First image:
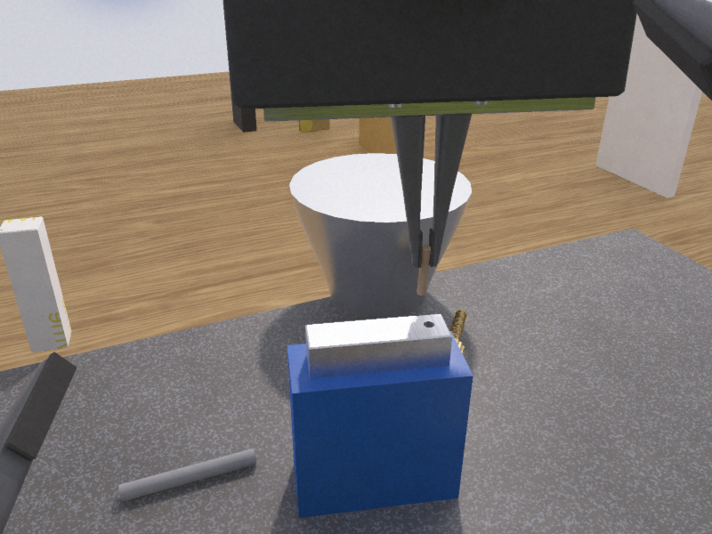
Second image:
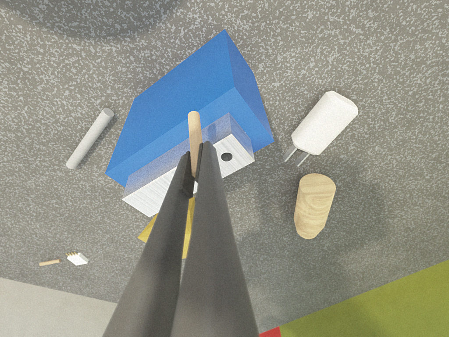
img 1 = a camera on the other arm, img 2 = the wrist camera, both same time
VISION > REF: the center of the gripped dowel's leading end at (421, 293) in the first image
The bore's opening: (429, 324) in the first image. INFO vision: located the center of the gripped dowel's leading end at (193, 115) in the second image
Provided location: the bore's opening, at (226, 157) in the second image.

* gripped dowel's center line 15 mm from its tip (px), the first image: (424, 267)
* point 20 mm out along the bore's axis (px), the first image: (431, 284)
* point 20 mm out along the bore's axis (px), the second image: (230, 194)
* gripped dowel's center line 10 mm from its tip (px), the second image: (195, 135)
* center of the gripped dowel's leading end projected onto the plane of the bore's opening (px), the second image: (193, 113)
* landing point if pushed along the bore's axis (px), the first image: (420, 295)
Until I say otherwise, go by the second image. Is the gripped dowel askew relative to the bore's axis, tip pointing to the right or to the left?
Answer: left
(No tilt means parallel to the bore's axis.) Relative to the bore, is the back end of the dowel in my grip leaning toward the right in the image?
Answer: Yes
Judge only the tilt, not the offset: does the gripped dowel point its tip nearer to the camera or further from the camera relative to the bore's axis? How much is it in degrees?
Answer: nearer, 6.9 degrees
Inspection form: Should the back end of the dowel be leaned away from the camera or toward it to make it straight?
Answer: The back end should be leaned 6.9° toward the camera.
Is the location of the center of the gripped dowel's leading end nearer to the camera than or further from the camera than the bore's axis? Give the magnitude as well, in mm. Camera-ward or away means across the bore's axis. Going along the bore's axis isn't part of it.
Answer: nearer, 20.3 mm
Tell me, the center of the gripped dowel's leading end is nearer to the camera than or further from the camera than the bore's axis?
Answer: nearer
